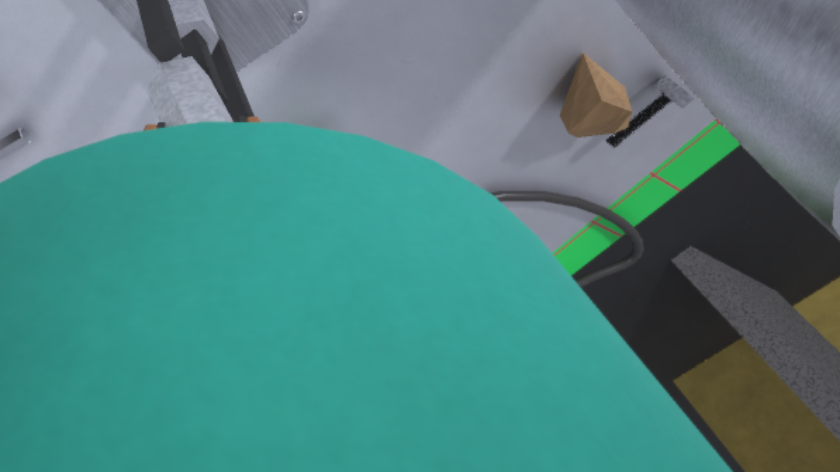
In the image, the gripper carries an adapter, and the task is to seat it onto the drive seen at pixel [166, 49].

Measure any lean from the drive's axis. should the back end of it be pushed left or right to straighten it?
left

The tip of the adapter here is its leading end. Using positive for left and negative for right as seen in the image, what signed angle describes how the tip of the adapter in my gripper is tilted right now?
5°

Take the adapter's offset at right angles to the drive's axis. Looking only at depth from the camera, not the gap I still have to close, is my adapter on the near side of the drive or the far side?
It's on the far side.

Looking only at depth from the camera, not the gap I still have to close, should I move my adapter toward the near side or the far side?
Toward the near side.

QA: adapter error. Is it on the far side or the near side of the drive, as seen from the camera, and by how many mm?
Far side, 8.8 mm
